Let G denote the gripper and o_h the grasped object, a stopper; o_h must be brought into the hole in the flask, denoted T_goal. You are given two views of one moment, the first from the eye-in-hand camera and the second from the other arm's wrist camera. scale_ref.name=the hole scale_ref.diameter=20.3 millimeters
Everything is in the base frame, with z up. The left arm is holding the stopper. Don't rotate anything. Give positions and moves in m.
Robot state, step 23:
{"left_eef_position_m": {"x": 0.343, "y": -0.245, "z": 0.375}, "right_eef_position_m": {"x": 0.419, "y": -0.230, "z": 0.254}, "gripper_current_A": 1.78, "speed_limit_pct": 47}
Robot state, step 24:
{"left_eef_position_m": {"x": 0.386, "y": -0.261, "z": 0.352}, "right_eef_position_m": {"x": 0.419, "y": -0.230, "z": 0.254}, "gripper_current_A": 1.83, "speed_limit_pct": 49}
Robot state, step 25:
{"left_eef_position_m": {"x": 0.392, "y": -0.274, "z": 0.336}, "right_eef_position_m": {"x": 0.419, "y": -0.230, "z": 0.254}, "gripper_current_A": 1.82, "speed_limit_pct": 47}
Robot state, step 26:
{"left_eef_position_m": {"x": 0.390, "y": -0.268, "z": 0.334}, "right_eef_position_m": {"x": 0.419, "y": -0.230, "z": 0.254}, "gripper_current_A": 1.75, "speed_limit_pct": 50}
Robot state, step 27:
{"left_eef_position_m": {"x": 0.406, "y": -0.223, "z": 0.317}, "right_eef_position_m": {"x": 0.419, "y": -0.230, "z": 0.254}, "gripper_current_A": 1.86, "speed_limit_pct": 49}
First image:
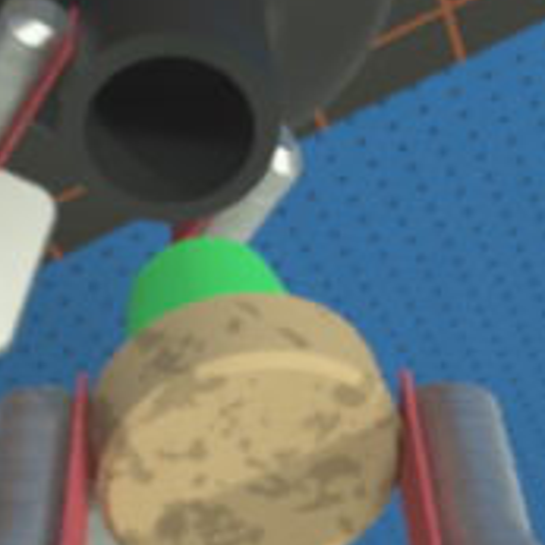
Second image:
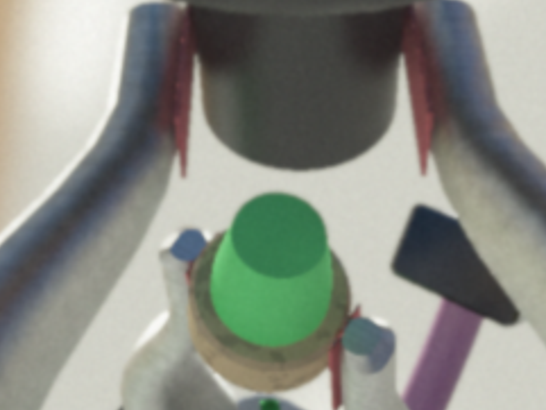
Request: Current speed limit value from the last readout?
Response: 49%

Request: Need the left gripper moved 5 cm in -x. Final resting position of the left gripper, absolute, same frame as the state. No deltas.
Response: {"x": 0.356, "y": -0.223, "z": 0.317}
